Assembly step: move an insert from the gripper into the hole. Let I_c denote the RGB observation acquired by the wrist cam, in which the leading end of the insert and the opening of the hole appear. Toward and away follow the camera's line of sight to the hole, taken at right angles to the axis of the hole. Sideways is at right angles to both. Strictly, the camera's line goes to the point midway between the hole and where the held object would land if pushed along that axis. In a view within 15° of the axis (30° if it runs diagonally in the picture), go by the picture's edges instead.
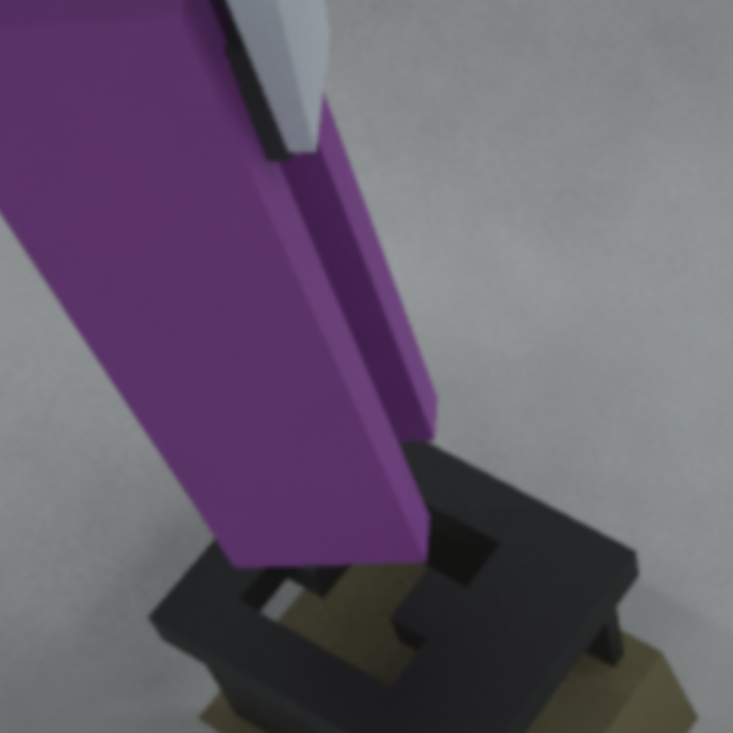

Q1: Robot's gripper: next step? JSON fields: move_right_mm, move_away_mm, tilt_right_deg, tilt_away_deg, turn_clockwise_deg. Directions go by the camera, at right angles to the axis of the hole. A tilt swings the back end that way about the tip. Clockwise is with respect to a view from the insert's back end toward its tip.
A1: {"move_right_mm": -0.4, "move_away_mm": -0.3, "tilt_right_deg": 3, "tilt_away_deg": 1, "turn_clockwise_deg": 32}
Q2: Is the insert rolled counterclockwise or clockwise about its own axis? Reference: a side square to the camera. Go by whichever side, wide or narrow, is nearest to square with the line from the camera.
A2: clockwise
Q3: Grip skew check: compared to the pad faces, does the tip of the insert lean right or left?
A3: right
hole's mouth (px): (370, 571)
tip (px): (338, 481)
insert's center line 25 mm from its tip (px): (284, 374)
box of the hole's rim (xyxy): [250, 468, 490, 680]
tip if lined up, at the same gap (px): (336, 484)
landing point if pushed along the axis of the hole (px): (372, 568)
